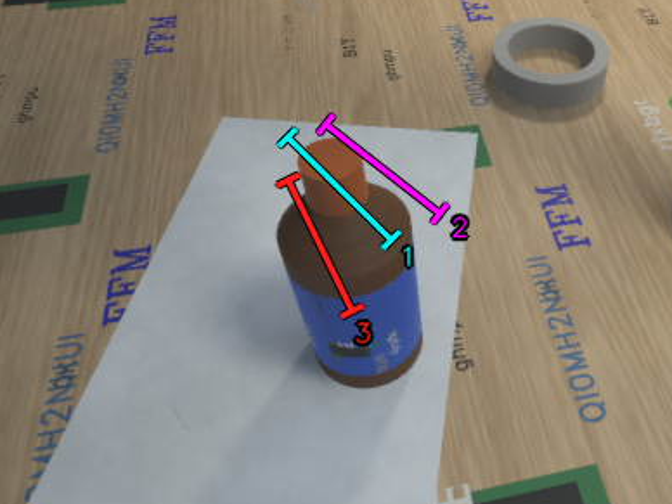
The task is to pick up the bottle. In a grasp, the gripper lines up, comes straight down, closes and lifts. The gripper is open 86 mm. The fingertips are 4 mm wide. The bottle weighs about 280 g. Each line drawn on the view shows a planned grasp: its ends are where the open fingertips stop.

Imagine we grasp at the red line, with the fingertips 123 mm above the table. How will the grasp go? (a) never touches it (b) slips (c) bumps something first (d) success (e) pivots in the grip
b
